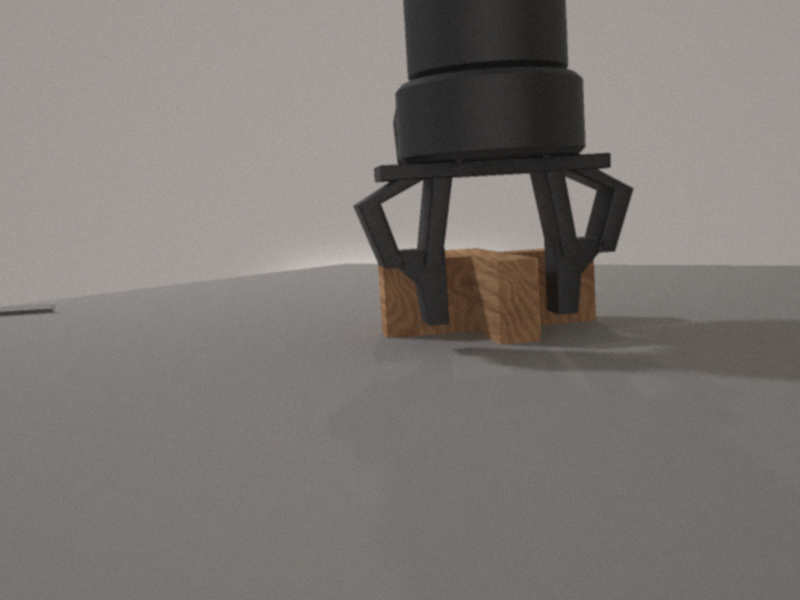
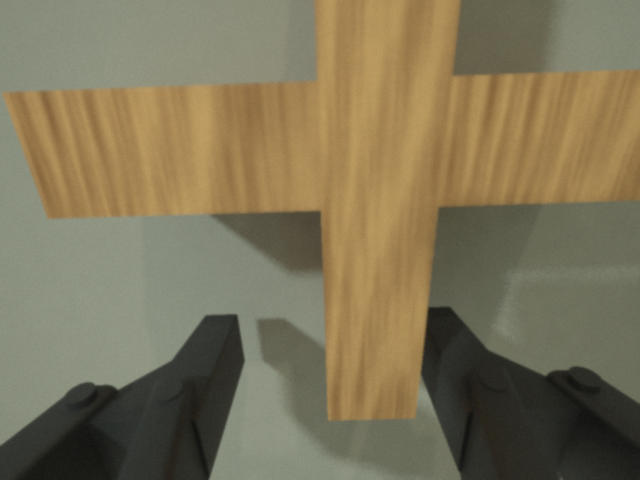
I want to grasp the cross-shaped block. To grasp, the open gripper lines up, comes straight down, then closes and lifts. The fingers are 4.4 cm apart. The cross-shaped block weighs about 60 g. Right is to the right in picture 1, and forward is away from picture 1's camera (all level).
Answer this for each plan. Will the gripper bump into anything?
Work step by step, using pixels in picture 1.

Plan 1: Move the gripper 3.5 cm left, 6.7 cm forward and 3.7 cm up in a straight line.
Path of the gripper's tip: [499, 317] to [404, 224]
Height above the table: 1.1 cm to 4.8 cm
After 2.1 cm, a finger hits the cross-shaped block at [518, 255].
Answer: Yes.
